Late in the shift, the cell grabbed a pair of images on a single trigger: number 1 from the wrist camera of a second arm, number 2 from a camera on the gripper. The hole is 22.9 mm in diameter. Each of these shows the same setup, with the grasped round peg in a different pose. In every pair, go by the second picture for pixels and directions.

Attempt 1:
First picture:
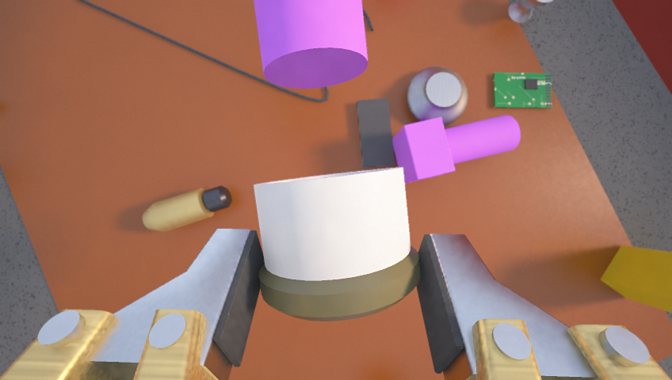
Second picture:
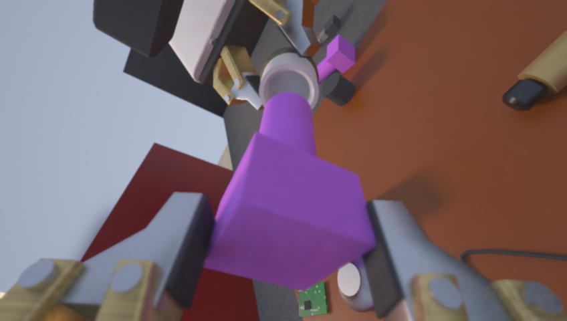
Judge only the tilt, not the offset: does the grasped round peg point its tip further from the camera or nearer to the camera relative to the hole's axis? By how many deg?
0.0 deg
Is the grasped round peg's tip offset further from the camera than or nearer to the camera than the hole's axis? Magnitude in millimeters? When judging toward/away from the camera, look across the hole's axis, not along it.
0 mm
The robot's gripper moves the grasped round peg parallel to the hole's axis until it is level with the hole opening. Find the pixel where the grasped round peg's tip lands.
[288, 93]
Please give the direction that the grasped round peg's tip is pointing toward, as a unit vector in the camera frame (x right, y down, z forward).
[0.04, -0.65, 0.76]

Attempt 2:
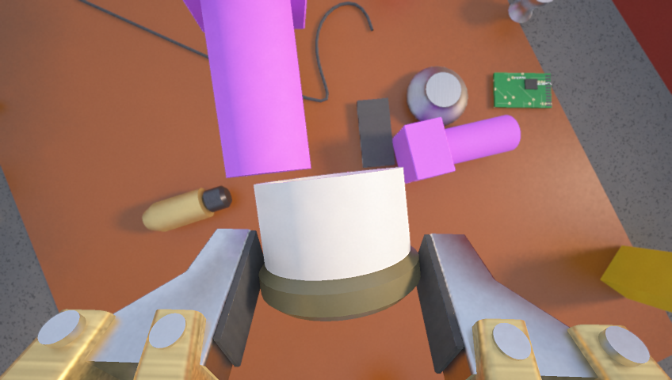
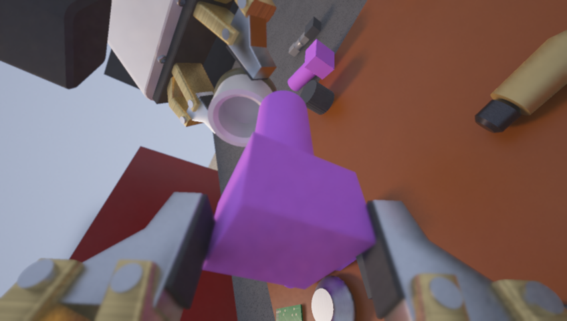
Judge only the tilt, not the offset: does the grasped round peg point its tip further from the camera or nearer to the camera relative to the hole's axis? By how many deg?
0.0 deg
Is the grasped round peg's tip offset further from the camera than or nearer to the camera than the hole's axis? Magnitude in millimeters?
Nearer, 9 mm
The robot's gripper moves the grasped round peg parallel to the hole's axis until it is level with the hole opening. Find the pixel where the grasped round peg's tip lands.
[283, 110]
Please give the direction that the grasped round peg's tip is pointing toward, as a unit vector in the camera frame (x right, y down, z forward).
[0.00, -0.66, 0.75]
